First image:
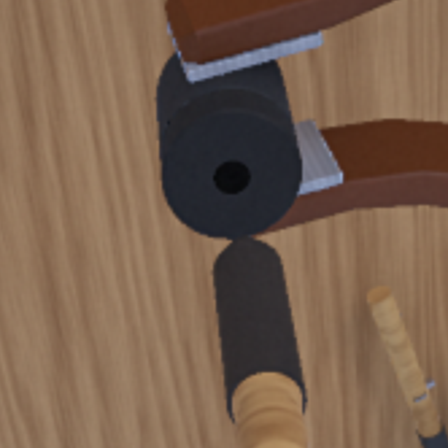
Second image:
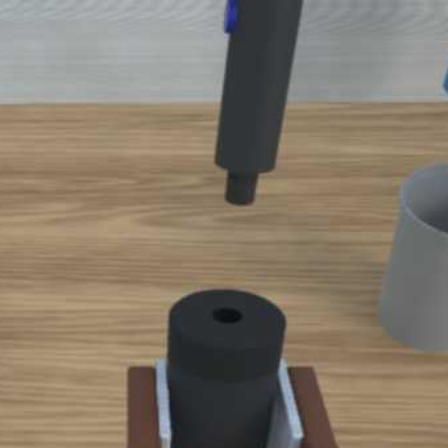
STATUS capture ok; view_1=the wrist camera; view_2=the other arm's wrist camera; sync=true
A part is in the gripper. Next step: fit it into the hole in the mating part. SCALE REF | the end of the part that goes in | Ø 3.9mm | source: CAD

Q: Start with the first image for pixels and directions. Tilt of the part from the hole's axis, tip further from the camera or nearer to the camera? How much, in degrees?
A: Further, 2°
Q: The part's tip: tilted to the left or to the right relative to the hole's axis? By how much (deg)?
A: 0°
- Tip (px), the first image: (244, 250)
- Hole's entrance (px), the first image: (232, 177)
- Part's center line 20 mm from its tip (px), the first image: (258, 342)
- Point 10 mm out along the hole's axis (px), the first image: (237, 217)
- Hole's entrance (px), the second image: (227, 315)
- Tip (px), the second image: (239, 200)
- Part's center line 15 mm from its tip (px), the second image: (256, 78)
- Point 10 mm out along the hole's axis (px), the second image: (233, 252)
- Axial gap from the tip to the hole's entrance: 18 mm
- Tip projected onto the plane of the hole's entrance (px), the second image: (227, 316)
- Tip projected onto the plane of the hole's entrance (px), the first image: (233, 177)
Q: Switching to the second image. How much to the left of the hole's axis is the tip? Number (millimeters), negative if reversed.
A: 0
